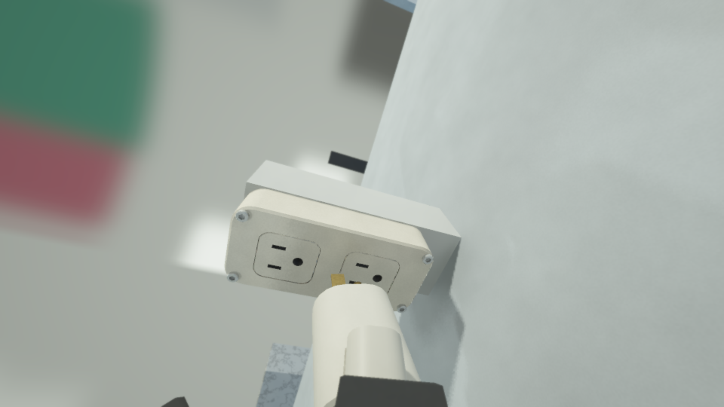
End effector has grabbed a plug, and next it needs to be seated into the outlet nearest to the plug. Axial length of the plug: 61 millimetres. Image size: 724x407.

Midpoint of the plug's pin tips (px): [346, 284]
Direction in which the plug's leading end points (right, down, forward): [-0.19, -0.39, 0.90]
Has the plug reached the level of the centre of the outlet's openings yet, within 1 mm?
No
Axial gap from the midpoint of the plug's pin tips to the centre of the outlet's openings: 10.3 mm
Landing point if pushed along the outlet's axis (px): [345, 271]
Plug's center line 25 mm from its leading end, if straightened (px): [347, 327]
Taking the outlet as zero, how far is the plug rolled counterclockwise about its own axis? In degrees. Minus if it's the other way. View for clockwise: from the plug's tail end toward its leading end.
+10
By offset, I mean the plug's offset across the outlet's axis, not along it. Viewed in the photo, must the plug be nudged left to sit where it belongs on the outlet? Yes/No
No
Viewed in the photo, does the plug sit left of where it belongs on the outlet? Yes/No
Yes
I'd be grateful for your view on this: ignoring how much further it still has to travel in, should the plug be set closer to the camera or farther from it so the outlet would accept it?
farther
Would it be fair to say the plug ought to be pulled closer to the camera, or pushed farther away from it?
pushed
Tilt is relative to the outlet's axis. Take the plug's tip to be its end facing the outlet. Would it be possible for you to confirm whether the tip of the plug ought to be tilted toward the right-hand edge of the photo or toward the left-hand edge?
It ought to be tilted toward the right-hand edge.
